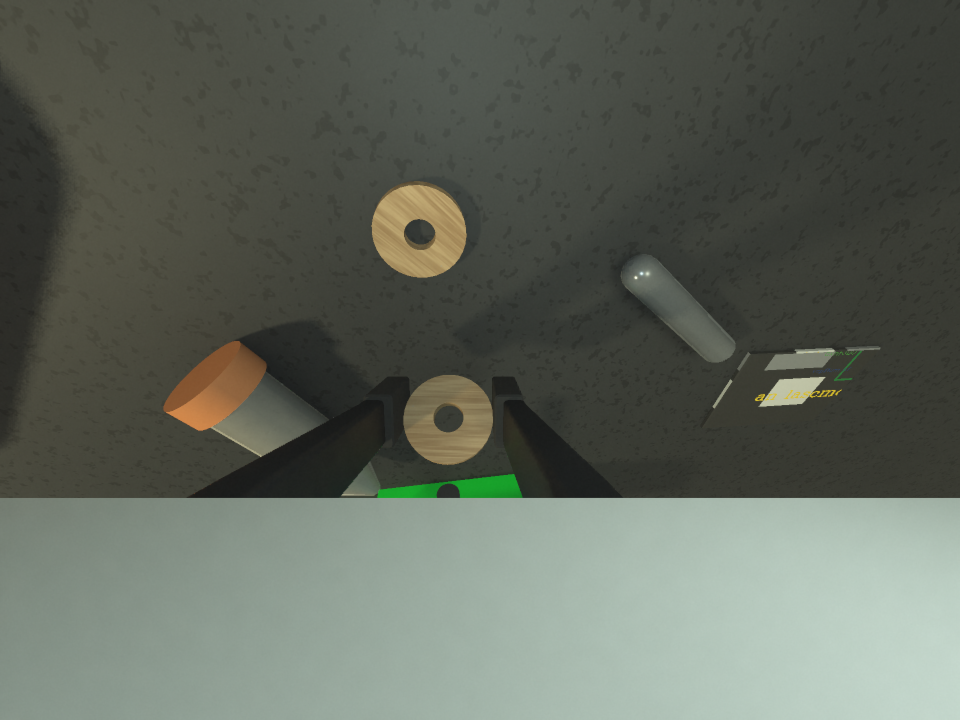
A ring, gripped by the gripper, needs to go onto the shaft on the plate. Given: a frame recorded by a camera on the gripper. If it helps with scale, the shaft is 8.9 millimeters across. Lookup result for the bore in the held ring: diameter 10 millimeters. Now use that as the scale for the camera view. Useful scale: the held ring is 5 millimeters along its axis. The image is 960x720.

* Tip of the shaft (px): (448,493)
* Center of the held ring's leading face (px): (449,420)
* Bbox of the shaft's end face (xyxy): [436, 483, 459, 504]
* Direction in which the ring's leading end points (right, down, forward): [-0.03, 0.35, 0.93]
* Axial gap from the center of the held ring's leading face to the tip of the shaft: 33.8 mm
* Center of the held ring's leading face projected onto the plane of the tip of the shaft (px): (456,474)
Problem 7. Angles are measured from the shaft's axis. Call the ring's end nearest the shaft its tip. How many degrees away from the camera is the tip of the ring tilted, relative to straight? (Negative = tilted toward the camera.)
29.0°
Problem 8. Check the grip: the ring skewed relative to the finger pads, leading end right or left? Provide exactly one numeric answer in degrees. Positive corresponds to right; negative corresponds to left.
-1.5
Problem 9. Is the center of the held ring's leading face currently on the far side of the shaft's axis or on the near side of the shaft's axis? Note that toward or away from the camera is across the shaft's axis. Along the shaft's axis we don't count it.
Far side
